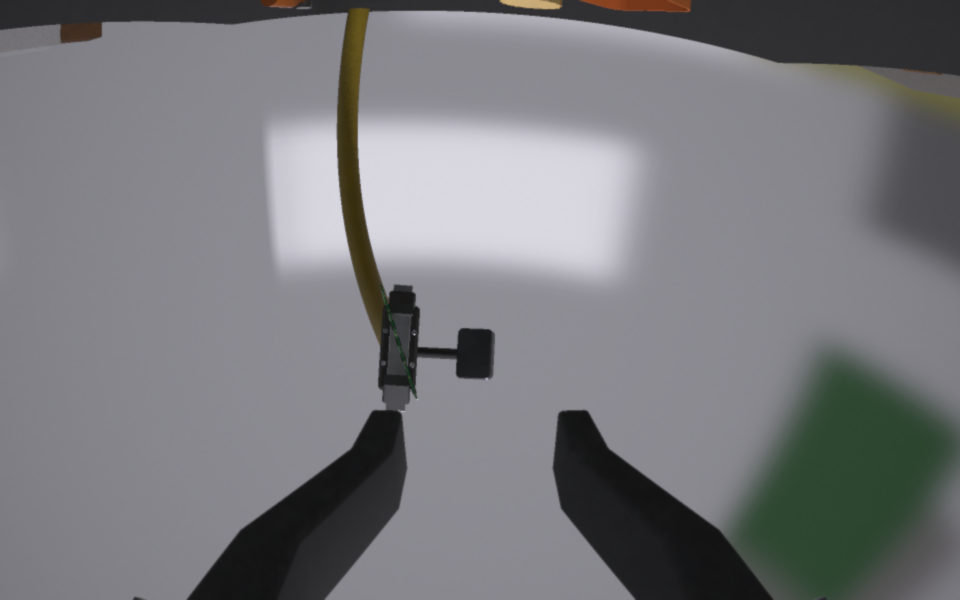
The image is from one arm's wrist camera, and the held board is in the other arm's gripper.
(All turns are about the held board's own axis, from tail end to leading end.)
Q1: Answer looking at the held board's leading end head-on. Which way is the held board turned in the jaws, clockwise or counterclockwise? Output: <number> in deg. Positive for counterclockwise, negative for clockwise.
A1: 21.2
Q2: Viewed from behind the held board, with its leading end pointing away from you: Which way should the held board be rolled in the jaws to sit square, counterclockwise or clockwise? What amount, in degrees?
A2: Counterclockwise, 21.2°
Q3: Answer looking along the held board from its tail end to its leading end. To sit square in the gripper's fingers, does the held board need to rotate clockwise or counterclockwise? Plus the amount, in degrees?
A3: Counterclockwise, 21.2°
